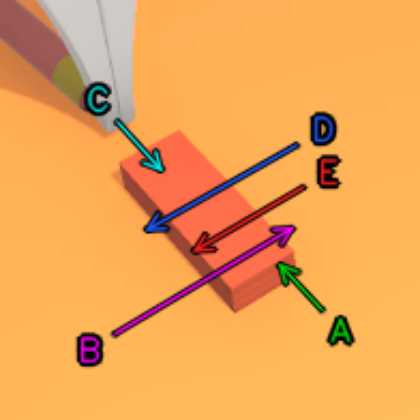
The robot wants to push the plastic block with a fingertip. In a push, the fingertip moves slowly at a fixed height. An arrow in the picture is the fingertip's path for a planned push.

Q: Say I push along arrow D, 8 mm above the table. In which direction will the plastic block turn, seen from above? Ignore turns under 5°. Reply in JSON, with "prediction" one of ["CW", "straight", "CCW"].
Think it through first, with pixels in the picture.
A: The push goes from [296, 145] to [147, 229].
In the picture, it goes mostly left.
The center of mass is at [206, 218].
The push's line passes above the center of mass.
Pushing left, above the center of mass, turns it counterclockwise.
Answer: {"prediction": "CCW"}
